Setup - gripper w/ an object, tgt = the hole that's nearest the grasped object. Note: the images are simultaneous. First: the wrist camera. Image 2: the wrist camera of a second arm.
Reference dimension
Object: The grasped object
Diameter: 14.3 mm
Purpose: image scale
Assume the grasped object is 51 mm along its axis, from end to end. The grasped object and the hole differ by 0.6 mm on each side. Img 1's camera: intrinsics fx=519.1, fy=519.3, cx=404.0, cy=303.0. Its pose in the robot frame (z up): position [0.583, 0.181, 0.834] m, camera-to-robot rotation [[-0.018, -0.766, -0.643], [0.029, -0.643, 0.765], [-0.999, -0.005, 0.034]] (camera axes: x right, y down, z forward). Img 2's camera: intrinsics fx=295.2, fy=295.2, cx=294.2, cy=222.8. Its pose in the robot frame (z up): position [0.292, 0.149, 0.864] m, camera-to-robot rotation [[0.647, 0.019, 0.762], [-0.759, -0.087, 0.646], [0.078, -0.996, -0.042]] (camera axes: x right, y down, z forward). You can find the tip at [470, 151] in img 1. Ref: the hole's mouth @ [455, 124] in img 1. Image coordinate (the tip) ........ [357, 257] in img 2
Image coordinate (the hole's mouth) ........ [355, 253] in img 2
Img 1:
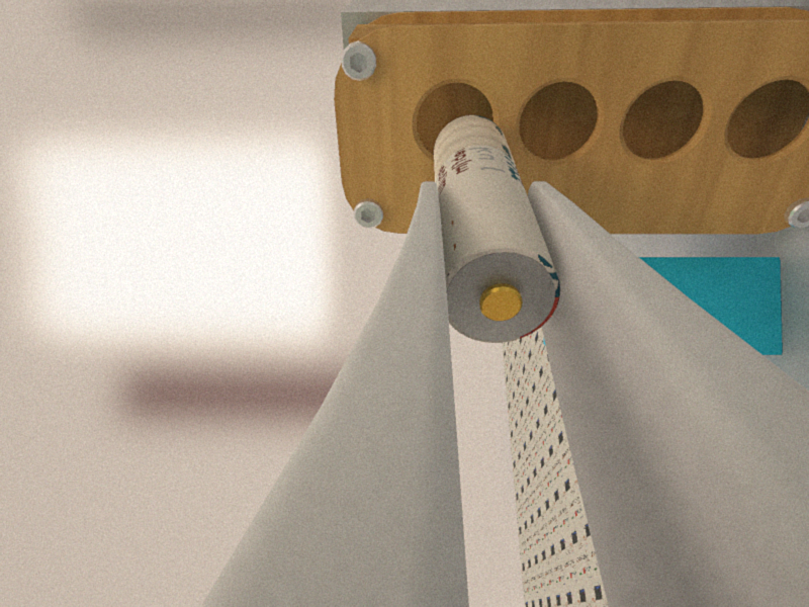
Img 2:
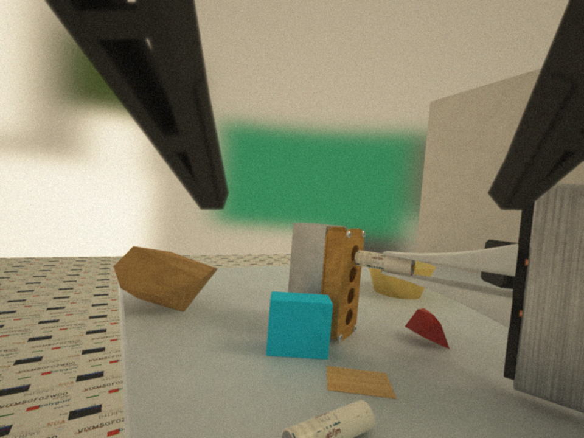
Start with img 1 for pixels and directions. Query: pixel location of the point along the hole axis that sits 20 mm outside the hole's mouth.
[460, 161]
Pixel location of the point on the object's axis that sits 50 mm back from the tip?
[500, 299]
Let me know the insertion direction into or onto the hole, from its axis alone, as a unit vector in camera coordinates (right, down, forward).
[0.03, -0.59, 0.81]
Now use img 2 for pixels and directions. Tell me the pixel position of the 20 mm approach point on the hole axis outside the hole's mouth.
[375, 256]
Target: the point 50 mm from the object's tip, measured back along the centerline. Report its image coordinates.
[413, 267]
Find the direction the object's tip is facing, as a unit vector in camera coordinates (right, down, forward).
[-0.80, -0.09, 0.59]
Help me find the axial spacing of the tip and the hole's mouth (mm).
4.3 mm
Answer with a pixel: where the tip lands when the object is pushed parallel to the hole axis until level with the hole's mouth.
[353, 256]
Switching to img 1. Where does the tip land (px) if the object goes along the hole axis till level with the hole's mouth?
[468, 144]
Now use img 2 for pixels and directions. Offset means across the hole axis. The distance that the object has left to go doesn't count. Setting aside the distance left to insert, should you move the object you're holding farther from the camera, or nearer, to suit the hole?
Farther
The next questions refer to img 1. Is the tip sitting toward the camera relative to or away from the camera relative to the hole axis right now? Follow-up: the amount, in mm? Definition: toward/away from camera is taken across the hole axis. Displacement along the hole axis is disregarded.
away, 4.6 mm
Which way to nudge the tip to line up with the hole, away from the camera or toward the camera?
toward
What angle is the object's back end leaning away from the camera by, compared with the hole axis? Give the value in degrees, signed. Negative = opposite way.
0.0
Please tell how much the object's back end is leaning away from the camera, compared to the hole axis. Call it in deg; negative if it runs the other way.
0.0
